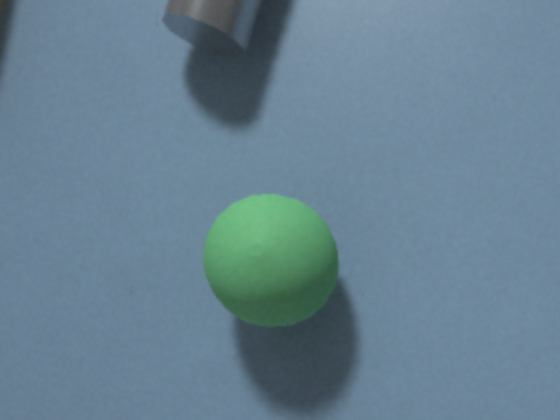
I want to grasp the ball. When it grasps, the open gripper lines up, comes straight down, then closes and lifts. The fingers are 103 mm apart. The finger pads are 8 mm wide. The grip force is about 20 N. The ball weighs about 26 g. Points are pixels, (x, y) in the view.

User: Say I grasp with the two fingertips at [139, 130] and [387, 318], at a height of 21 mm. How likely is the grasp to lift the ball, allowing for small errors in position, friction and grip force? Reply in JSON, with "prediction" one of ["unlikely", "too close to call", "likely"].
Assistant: {"prediction": "likely"}
